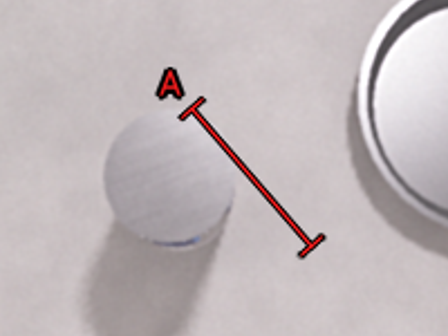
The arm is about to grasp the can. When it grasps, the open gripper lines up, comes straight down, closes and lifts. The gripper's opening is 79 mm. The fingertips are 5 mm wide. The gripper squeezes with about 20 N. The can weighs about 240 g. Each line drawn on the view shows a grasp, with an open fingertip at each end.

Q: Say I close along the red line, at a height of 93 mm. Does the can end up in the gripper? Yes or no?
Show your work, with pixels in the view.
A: Open fingertips: [191, 108] and [311, 246]
Way in: clear.
The fingers overlap it by 41 mm from their tips.
They only catch its edge, so the first finger pushes it aside.
Answer: No
